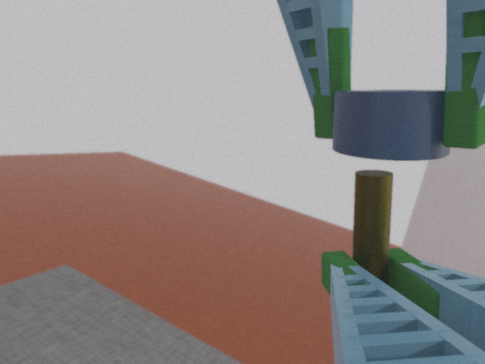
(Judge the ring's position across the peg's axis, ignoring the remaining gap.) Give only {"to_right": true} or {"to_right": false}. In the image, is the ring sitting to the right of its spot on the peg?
{"to_right": true}

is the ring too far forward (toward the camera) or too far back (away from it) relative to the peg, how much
too far back, 4.4 mm

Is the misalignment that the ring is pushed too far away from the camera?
Yes

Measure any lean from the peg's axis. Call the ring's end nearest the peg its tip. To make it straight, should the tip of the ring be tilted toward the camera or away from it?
The tip should be tilted 2° toward the camera.

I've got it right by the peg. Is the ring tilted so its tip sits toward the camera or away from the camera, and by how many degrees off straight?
Tip away from the camera, 2°
